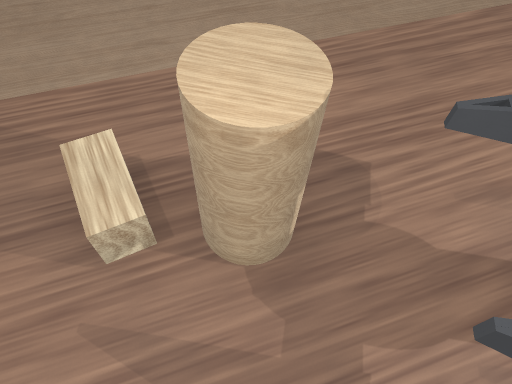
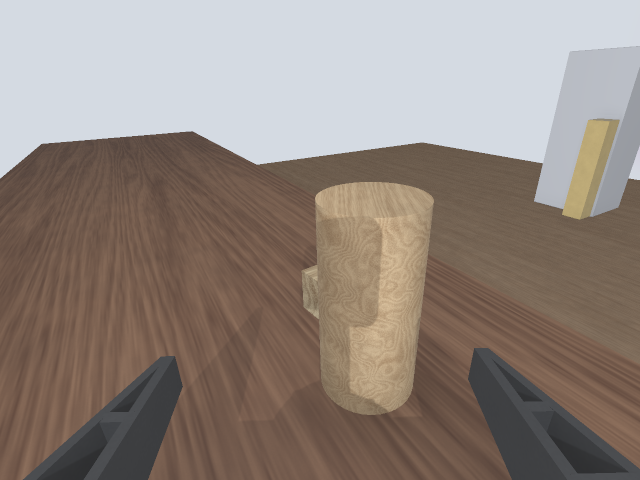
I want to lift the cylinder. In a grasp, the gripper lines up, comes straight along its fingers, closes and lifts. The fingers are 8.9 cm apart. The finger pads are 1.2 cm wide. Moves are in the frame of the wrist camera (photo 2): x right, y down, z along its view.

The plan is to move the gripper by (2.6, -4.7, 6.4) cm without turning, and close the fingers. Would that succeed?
Yes
